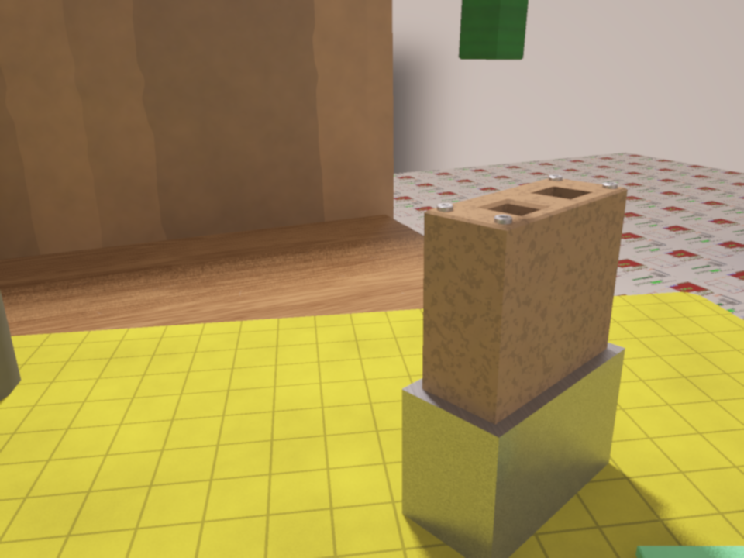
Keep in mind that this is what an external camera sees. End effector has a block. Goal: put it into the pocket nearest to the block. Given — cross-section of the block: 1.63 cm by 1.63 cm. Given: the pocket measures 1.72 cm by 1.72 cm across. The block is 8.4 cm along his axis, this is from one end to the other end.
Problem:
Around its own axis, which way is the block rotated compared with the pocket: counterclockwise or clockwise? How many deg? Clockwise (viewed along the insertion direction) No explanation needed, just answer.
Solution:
0.0°
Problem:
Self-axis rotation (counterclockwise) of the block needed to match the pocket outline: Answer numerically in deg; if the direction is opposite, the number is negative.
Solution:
0.0
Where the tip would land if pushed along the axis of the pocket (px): [484, 204]
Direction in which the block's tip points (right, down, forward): [-0.01, 0.94, 0.35]
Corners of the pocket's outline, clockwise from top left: [481, 207], [507, 199], [545, 206], [519, 214]
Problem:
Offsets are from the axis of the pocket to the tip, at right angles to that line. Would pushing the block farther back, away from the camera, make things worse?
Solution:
Yes
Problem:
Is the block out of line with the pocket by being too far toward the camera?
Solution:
No
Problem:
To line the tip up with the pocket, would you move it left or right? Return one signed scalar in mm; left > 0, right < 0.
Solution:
-11.1
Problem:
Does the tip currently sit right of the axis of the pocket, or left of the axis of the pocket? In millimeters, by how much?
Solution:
11.1 mm left
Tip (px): [490, 59]
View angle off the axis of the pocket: 76.8°
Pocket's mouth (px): [513, 207]
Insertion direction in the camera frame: [0.02, 0.94, 0.35]
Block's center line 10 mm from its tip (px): [492, 29]
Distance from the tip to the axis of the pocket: 11.4 mm
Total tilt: 1.6°
